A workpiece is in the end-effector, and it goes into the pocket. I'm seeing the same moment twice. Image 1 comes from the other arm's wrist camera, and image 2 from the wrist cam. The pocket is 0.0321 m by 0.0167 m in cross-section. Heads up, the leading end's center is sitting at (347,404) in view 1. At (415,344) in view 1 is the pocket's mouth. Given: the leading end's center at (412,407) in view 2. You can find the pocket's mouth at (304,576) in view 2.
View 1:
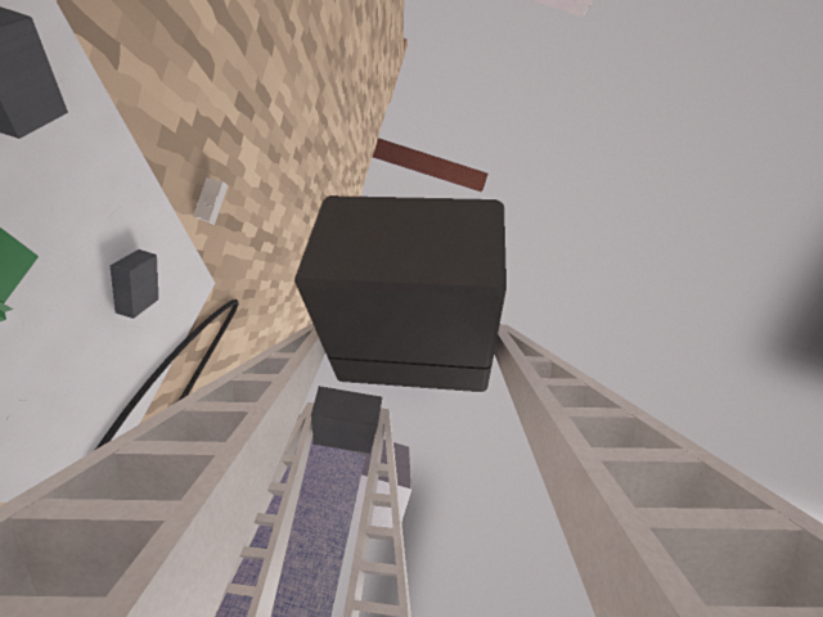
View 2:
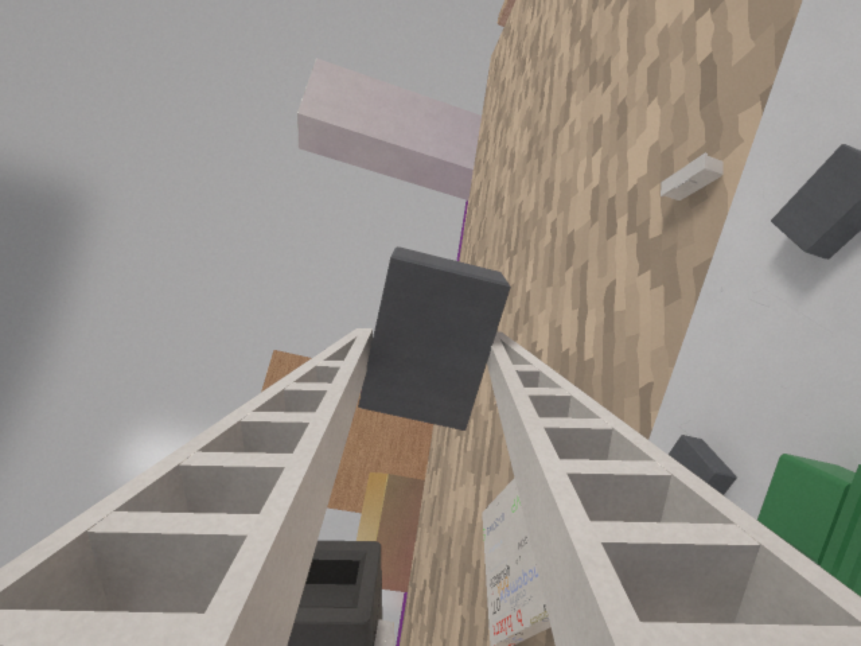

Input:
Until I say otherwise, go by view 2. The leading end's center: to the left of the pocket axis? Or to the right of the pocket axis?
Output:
right
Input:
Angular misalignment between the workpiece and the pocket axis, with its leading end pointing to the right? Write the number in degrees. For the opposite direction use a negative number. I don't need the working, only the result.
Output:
-12
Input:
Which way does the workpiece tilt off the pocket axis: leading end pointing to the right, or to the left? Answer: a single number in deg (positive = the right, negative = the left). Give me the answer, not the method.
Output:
-12
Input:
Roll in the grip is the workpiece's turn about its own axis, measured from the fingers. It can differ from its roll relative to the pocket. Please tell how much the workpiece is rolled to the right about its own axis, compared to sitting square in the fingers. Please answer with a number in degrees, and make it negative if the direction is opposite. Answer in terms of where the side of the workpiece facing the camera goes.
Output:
0
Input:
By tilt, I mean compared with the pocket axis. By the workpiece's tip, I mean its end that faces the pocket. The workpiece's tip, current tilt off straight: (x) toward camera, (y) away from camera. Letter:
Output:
y
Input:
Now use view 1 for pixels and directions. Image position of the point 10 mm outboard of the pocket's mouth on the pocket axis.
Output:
(416,360)
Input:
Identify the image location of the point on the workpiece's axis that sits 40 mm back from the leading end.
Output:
(344,435)
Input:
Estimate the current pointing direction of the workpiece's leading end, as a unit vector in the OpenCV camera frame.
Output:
[0.16, -0.57, -0.80]
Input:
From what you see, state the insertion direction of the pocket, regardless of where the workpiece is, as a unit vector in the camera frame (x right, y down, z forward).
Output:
[-0.06, -0.60, -0.80]
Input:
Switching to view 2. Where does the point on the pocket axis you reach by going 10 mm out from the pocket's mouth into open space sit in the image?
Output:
(302,551)
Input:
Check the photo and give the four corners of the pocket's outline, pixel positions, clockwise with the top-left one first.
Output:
(263,553), (360,555), (351,602), (243,599)
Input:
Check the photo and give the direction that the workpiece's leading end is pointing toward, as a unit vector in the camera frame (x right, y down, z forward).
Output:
[-0.24, 0.92, 0.32]
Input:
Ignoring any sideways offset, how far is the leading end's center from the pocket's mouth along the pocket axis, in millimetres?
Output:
59 mm
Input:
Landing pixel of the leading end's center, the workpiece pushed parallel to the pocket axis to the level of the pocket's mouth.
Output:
(411,570)
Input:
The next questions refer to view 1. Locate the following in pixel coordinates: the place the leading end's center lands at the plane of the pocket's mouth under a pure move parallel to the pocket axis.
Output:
(315,329)
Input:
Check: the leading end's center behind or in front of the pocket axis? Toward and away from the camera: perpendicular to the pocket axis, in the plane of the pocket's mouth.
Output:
behind
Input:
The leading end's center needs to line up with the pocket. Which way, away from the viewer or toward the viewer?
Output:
toward
